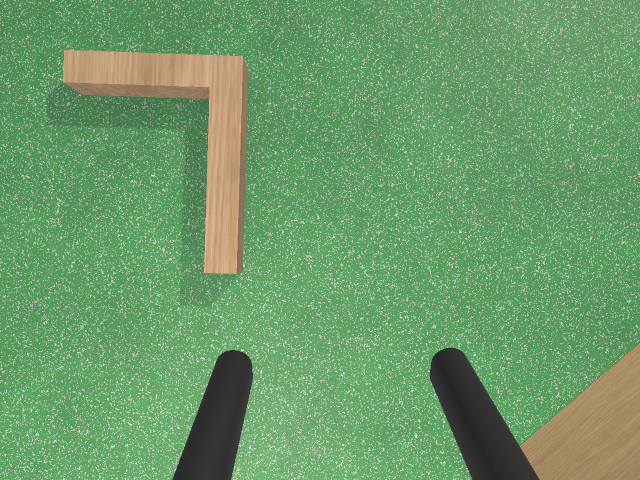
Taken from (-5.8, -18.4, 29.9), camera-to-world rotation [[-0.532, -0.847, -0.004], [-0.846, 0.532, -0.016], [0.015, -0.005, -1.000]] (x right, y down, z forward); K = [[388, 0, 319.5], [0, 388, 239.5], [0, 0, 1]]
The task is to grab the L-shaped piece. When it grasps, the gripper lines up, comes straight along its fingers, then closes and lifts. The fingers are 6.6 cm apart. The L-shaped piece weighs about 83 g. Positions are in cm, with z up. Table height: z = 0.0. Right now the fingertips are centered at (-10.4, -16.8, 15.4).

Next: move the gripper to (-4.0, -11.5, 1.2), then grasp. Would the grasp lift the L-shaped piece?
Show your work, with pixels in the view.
Open fingertips: (176, 271) and (266, 271)
Their height above the table: 1.2 cm
Way in: clear.
The fingers overlap it by 1.1 cm from their tips.
Width at the pads: 2.2 cm
Once gripped, the pads press on it head-on.
Weight: about 83 g
Center of mass: (194, 130)
The pads can hold that.
Answer: Yes.

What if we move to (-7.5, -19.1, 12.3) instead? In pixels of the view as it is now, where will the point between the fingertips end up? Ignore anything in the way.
(346, 265)

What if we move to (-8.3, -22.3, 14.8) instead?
(432, 244)

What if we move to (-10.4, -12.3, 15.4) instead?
(239, 433)

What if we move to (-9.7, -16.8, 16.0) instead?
(332, 357)
